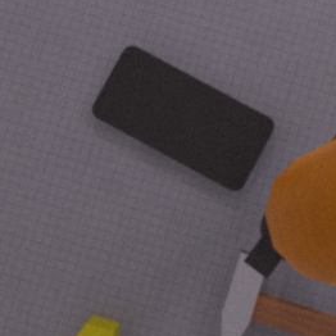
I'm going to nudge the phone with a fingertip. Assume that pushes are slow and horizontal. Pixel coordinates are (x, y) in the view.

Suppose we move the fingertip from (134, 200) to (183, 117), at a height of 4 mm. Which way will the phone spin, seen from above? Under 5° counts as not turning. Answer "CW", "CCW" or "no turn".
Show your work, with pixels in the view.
In the view, it goes mostly up.
The center of mass is at (183, 118).
The push's line passes through the center of mass.
Pushing up, through the center of mass, slides it with almost no turn.
Answer: no turn
